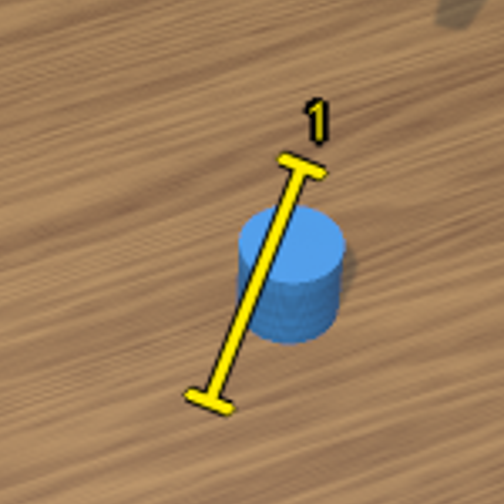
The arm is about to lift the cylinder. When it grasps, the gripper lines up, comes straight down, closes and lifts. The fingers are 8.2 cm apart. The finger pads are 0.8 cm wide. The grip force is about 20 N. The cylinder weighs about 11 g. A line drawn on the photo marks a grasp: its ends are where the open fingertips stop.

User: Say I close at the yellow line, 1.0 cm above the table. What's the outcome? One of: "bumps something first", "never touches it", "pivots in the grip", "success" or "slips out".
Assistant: success
